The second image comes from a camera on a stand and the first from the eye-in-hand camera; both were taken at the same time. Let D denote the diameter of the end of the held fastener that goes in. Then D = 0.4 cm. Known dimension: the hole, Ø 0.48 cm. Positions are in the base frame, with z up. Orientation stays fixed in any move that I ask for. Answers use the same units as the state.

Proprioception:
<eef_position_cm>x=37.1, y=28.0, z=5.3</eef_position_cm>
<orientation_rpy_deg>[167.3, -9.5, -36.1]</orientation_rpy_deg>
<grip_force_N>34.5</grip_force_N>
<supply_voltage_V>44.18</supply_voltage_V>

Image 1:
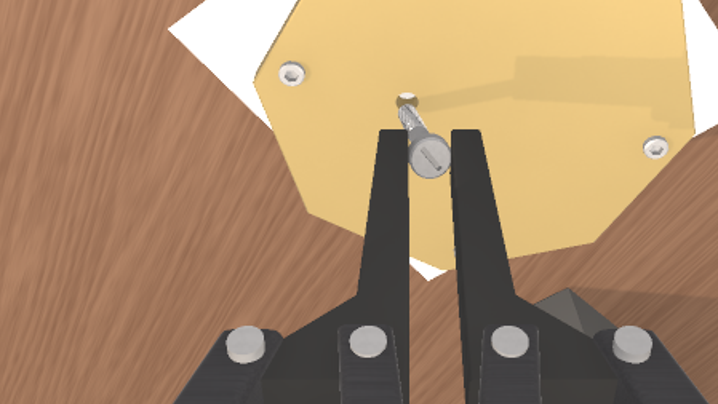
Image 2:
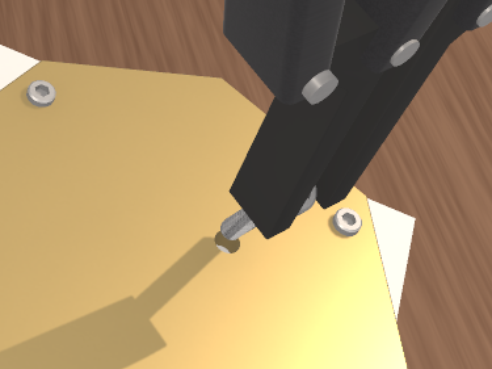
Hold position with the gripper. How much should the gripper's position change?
x=0.0, y=0.0, z=0.0
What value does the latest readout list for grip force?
34.5 N
